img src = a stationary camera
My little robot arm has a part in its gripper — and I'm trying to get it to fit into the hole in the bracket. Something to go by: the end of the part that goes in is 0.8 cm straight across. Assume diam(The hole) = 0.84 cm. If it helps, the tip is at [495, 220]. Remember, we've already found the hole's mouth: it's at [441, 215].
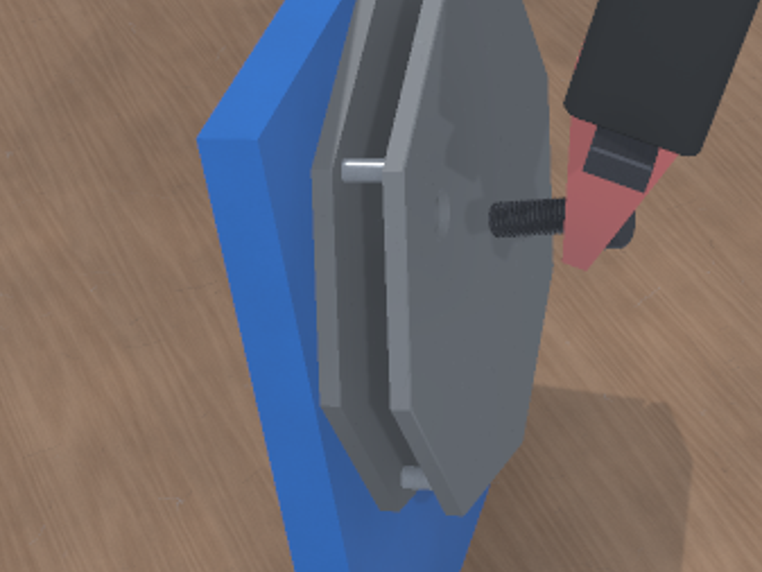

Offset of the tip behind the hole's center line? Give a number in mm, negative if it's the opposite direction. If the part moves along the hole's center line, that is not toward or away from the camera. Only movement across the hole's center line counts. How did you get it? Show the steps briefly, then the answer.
Tip at [495, 220], hole at [441, 215]
Gap along the axis ≈ 11.8 mm
Pushed straight in, it lands at [444, 218]
Its miss has a component of 2.2 px away from the viewer
Scale that way ≈ 1.33 px/mm
Offset = 2.2 / 1.33 = 1.7 mm
Final answer: 1.7

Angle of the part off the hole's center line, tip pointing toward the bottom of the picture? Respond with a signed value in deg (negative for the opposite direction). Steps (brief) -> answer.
Tip at [495, 220]
10 mm back along its center line: [537, 217]
If it were straight, that would be at [540, 221]
The difference has a component of 3.9 px toward the top of the picture
At about 4.67 px/mm, that's 3.9 / 4.67 = 0.8 mm
Its back end leans asin(0.8 / 10) = 5° that way, so its tip points toward the bottom of the picture
Final answer: 5

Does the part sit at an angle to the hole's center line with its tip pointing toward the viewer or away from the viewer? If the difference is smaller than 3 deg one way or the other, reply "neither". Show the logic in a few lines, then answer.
Tip at [495, 220]
10 mm back along its center line: [537, 217]
If it were straight, that would be at [540, 221]
The difference has a component of 2.1 px toward the viewer
At about 1.16 px/mm, that's 2.1 / 1.16 = 1.8 mm
Its back end leans asin(1.8 / 10) = 10° that way, so its tip points away from the viewer
Final answer: Away

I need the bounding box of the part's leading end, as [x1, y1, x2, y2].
[488, 202, 503, 237]

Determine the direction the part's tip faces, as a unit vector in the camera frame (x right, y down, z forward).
[-0.90, 0.12, 0.42]

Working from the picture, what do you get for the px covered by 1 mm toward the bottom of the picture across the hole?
4.6

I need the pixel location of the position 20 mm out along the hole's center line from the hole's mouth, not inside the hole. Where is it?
[530, 218]
